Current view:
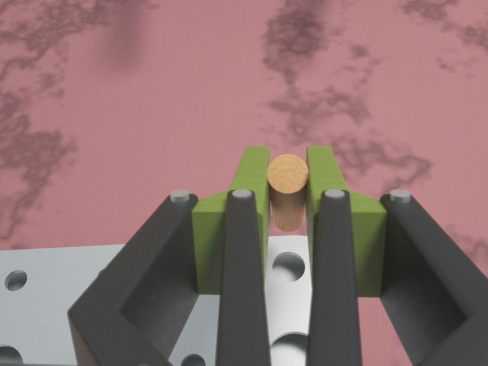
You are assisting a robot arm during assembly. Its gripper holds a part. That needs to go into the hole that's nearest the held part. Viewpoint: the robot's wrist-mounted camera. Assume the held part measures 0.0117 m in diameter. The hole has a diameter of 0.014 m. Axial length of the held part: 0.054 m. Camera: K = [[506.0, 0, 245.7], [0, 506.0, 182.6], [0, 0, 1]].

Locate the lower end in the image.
[288, 217]
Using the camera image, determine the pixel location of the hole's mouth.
[288, 266]
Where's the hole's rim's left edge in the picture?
[272, 266]
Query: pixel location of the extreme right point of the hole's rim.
[305, 266]
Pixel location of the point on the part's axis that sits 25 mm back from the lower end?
[288, 200]
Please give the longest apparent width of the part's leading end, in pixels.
30
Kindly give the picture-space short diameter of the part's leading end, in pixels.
29
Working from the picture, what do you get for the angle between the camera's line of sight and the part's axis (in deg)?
13
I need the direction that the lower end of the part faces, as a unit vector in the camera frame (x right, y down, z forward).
[0.08, 0.29, 0.95]
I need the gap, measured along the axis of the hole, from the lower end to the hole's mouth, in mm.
27.7
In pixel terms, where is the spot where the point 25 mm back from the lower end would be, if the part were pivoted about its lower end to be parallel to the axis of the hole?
[288, 181]
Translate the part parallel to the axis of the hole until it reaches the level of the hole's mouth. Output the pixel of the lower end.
[288, 248]
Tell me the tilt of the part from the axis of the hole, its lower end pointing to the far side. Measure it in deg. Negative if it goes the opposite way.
+16
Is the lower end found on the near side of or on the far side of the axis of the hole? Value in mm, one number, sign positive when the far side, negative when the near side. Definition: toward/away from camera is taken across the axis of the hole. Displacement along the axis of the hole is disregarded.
+8.4
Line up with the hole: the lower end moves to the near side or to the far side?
near side
